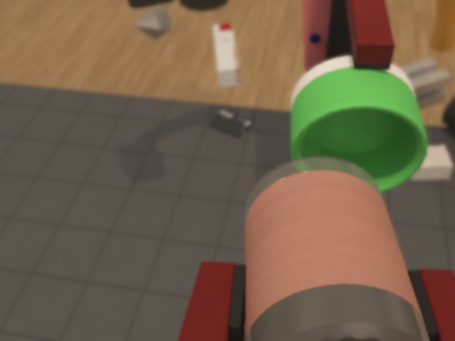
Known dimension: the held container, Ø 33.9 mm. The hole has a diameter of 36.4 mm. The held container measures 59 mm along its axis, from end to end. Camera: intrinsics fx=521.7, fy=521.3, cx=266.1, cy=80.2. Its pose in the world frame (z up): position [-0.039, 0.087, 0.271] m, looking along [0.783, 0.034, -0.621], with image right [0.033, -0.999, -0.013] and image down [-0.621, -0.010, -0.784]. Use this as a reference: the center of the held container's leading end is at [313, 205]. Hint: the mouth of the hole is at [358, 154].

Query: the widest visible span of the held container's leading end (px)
119 px
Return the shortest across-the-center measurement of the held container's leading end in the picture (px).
89 px
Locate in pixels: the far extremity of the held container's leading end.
[319, 246]
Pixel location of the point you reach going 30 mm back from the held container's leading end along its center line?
[329, 309]
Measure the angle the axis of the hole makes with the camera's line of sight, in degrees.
49°
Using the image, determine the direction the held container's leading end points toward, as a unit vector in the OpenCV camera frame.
[-0.03, -0.49, 0.87]
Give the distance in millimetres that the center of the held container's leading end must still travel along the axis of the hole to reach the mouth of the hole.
31 mm
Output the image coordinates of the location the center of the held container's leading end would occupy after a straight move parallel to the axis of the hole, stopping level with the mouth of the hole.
[309, 118]
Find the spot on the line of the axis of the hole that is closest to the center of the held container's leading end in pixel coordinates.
[370, 241]
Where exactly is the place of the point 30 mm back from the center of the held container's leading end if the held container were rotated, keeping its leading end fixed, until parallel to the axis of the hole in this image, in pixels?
[318, 325]
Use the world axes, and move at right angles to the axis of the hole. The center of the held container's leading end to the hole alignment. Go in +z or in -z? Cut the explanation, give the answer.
-z
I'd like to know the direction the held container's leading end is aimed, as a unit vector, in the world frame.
[0.99, 0.07, -0.15]
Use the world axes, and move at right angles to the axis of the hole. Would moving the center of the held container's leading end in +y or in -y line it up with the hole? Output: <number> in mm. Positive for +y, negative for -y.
-16
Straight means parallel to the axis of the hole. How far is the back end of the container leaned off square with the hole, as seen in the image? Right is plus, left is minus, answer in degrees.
5°
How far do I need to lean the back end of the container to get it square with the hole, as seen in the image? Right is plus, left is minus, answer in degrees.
-5°
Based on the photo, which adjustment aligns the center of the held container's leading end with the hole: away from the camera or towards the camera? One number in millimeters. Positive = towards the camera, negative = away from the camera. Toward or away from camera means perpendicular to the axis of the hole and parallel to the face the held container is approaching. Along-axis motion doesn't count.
-18
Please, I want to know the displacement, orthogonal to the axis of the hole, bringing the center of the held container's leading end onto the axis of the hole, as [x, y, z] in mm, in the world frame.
[0.6, -16.1, -15.7]
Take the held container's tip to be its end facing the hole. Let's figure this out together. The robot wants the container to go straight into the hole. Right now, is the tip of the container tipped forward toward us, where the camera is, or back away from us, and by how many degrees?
Back away from us, 10 degrees.
